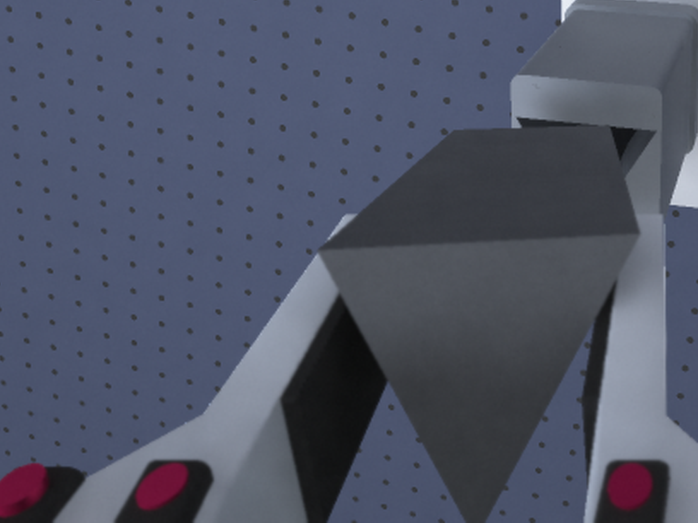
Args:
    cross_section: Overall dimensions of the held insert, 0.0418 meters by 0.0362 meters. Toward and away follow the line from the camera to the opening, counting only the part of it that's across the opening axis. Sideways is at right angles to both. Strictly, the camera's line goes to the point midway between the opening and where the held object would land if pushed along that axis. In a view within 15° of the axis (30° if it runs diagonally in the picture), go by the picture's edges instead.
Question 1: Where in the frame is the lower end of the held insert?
[532, 172]

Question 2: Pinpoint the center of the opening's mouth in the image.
[585, 161]

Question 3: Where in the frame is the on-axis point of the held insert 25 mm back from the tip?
[526, 192]

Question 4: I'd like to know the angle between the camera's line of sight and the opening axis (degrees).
34

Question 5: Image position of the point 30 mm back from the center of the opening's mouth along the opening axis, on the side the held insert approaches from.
[553, 220]

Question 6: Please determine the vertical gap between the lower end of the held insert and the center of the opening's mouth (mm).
21.2

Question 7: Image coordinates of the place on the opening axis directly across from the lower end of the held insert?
[563, 202]

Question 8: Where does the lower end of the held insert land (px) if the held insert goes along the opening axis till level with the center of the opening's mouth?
[556, 135]

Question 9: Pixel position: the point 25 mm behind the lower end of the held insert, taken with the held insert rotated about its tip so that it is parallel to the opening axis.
[496, 227]

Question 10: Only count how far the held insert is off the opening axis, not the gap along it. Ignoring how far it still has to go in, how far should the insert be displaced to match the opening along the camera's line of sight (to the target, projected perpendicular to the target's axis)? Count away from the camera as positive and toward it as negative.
+2.8 mm

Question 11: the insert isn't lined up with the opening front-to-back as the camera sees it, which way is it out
forward, toward the camera

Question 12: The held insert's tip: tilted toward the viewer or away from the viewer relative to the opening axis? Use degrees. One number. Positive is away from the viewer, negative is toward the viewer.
26

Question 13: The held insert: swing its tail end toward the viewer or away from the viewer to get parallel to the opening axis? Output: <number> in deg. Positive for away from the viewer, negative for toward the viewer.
26

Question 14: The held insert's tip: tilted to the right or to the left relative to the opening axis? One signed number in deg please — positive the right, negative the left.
-4

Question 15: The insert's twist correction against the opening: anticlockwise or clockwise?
The twist correction is clockwise.
